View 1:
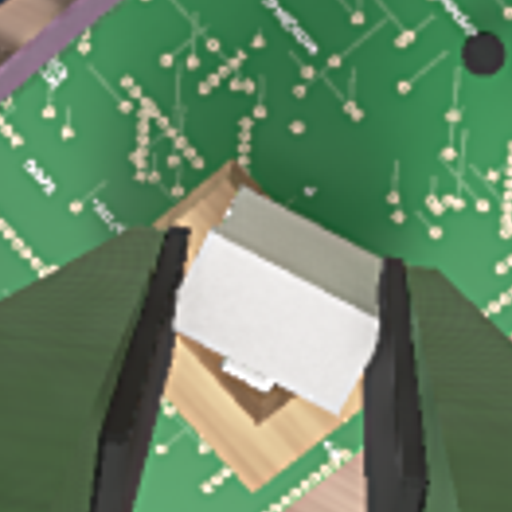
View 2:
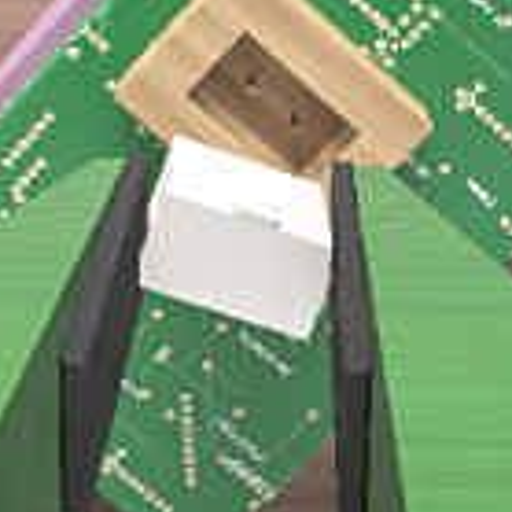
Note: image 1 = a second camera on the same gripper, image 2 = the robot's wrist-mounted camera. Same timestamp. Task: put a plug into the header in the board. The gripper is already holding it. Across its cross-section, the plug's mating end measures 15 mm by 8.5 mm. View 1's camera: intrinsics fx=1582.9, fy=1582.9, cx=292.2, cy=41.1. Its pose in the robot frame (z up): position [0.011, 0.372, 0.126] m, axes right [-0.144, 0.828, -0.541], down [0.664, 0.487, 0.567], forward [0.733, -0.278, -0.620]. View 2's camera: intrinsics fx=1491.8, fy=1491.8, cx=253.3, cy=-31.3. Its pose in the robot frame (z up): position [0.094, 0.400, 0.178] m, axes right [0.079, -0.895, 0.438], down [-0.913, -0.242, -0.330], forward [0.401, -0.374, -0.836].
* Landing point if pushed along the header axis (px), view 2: [232, 196]
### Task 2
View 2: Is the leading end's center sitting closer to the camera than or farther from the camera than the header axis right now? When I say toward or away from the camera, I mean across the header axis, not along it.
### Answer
Farther
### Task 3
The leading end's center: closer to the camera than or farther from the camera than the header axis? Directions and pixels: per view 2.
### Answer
Farther
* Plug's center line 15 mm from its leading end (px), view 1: [275, 318]
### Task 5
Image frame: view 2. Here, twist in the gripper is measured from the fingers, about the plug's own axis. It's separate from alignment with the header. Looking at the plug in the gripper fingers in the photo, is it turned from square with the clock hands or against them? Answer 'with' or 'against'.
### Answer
with
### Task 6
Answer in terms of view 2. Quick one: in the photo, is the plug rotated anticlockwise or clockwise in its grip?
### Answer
It's rotated clockwise in its grip.
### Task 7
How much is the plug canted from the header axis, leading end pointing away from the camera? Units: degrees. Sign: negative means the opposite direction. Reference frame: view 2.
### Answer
-1
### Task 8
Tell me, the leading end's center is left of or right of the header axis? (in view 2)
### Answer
Left
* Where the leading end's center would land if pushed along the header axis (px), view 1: [293, 259]
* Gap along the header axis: 0.5 mm
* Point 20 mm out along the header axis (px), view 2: [273, 185]
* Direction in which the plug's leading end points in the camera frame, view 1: [0.10, -0.18, 0.98]
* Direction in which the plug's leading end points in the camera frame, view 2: [-0.04, -0.22, 0.98]
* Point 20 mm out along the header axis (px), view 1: [220, 432]
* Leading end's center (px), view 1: [293, 261]
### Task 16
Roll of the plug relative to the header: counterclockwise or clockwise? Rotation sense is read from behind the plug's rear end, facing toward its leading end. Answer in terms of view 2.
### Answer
Counterclockwise
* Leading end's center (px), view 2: [232, 198]
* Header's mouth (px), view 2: [273, 114]
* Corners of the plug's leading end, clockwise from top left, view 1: [242, 184], [386, 260], [343, 337], [200, 261]
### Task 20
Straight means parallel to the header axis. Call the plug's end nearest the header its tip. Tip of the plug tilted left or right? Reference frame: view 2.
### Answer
Left
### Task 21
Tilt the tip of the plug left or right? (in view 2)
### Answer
Right
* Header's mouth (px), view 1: [240, 339]
